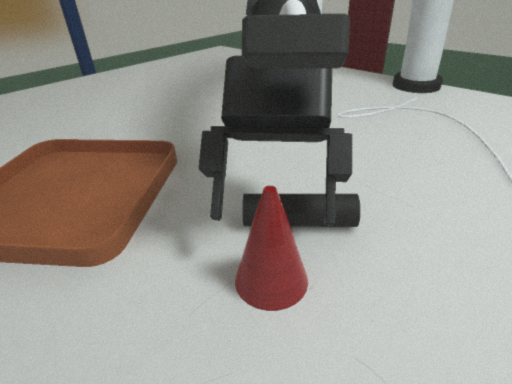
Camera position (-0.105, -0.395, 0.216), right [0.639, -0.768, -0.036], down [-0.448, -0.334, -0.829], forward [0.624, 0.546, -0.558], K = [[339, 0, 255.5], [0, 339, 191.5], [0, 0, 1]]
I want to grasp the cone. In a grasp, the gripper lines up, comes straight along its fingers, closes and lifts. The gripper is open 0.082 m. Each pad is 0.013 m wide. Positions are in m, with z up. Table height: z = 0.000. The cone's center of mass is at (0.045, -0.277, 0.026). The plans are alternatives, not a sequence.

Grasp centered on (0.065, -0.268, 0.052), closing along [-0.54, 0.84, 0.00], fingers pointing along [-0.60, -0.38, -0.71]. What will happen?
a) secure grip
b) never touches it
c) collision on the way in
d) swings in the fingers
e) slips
b

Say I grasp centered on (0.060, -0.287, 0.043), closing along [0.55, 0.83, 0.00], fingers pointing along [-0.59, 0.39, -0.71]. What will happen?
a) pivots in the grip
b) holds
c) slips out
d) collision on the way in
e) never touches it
c

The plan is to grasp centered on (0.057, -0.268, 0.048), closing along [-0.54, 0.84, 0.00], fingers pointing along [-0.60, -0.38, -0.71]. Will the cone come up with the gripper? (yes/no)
no

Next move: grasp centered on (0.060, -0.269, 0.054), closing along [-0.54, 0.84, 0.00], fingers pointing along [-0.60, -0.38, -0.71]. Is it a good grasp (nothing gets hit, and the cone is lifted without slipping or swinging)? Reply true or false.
false

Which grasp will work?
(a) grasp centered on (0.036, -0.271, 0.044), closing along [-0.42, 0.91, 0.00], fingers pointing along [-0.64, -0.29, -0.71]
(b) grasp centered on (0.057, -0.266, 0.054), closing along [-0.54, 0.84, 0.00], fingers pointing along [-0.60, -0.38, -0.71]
(a)

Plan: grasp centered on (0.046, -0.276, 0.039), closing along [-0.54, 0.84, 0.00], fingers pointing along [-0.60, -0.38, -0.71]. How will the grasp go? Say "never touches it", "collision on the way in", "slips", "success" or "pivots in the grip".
success

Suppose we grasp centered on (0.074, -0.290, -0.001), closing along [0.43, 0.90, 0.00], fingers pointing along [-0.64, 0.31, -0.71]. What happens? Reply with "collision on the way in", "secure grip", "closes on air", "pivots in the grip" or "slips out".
collision on the way in
